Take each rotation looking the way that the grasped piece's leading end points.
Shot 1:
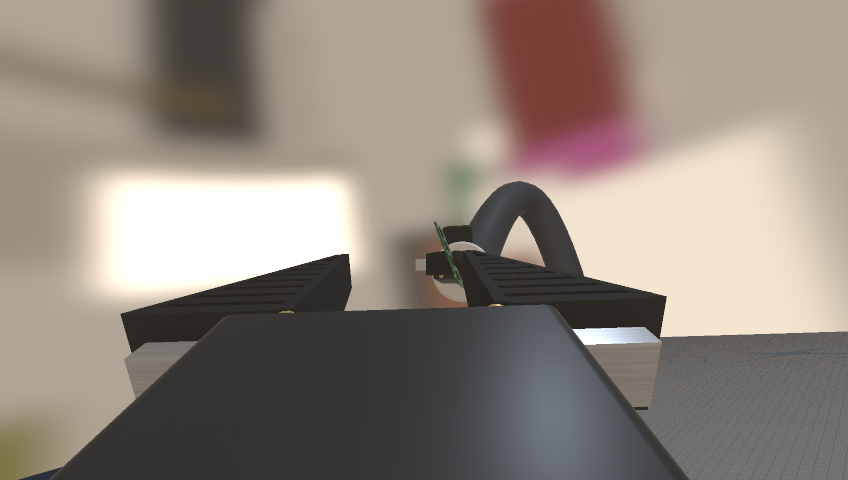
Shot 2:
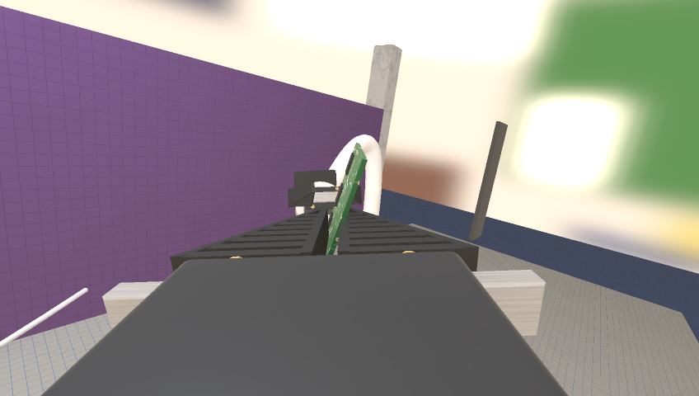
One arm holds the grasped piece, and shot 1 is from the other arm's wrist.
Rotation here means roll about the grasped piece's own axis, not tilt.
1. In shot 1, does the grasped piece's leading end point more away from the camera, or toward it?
toward
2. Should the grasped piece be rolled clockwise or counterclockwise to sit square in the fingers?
counterclockwise
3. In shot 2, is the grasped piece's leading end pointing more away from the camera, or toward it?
away
